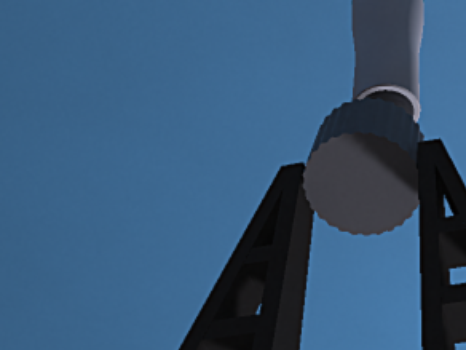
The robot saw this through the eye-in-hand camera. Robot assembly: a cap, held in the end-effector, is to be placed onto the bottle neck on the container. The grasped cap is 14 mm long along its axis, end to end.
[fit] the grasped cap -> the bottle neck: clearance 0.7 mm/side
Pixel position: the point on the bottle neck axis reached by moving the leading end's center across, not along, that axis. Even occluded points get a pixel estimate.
(385, 143)
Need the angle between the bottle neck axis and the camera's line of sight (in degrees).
41 degrees
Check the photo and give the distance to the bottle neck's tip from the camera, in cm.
14.7 cm
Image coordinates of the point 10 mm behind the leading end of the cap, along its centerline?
(364, 174)
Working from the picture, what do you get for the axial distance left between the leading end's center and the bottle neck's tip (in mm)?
9.3 mm
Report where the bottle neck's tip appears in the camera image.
(385, 111)
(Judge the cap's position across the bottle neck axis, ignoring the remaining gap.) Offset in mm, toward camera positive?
-0.9 mm
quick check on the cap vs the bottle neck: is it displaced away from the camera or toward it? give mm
away from the camera, 0.9 mm
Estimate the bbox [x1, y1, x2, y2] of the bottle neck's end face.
[351, 84, 420, 137]
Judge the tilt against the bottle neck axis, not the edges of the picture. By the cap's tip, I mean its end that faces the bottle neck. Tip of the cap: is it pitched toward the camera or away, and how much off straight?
Away, 14°
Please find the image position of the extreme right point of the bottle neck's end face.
(420, 112)
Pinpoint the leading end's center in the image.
(371, 147)
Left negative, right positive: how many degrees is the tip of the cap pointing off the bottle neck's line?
5°
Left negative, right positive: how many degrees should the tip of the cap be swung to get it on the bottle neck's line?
-5°
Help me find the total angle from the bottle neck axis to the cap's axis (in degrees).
15 degrees
